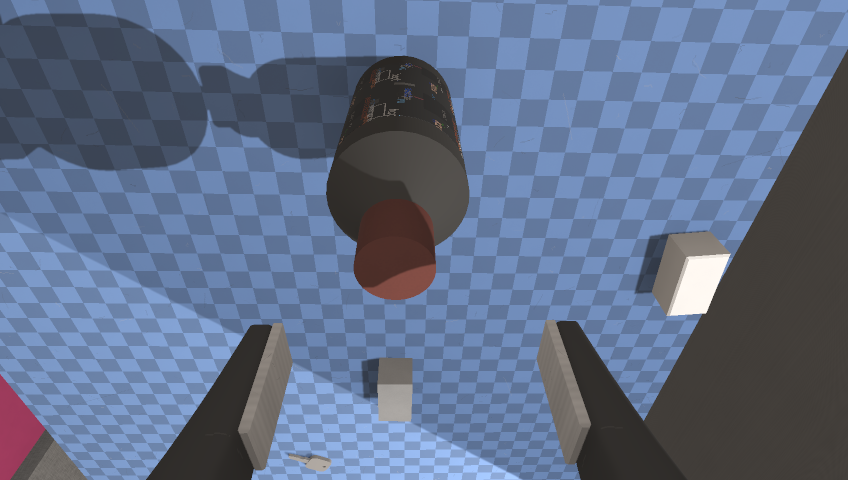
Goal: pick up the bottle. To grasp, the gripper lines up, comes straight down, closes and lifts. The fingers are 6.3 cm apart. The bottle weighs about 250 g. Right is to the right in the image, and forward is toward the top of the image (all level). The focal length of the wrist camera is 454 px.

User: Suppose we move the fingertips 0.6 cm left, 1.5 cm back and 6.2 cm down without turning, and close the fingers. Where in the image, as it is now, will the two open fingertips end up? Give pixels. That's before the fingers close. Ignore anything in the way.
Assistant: (316, 243) and (482, 242)

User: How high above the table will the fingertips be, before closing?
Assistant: 13.5 cm

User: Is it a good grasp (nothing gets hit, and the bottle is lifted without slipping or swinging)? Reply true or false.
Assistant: true
